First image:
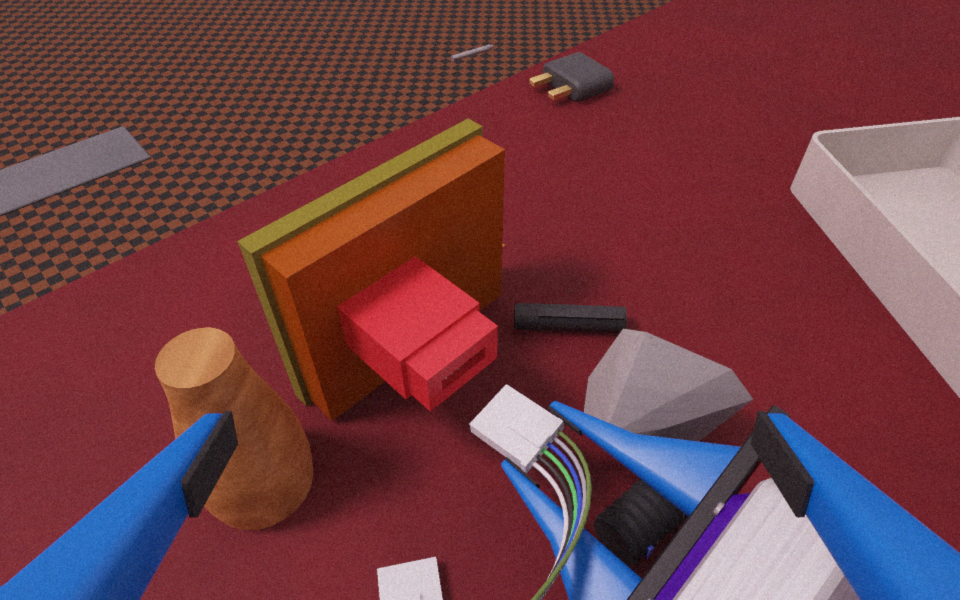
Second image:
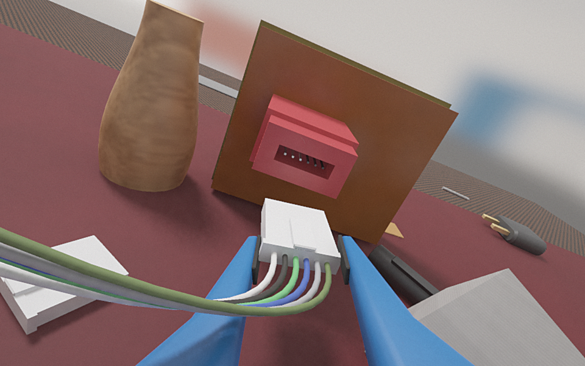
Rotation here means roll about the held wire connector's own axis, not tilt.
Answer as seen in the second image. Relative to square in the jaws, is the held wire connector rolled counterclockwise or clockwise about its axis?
Clockwise
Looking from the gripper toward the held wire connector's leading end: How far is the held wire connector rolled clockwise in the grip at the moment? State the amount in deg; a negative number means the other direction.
17
